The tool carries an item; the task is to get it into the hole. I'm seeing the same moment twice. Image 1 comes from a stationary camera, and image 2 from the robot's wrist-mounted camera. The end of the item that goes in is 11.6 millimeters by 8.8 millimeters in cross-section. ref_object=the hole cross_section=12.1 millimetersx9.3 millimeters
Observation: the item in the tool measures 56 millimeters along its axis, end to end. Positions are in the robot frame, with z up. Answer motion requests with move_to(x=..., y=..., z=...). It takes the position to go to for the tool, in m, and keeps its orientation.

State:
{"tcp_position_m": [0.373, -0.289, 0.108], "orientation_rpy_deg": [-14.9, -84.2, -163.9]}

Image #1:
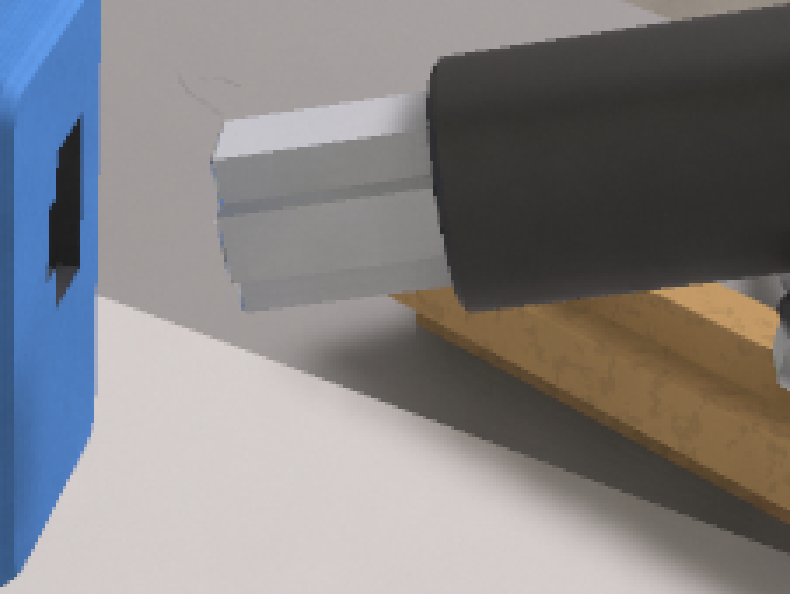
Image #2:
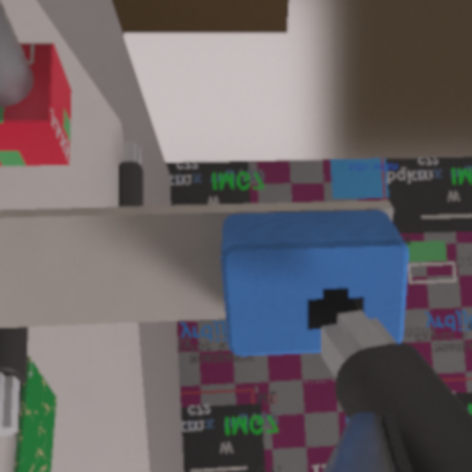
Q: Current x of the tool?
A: 0.373 m
